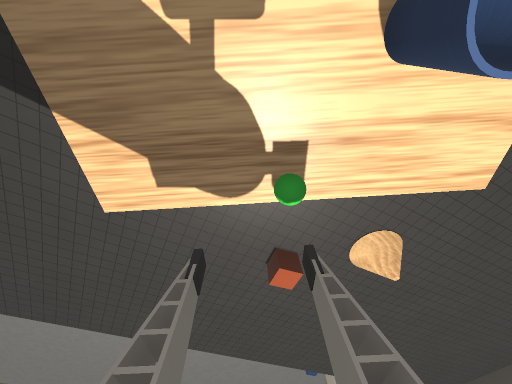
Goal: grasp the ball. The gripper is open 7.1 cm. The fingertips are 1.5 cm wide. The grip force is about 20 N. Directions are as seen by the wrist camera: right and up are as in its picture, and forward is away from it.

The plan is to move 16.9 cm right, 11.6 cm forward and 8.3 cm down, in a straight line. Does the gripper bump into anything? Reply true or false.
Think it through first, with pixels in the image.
Path of the gripper's tip: (254, 255) to (384, 290)
Height above the table: 10.0 cm to 4.5 cm
Nothing is in the way.
Answer: false
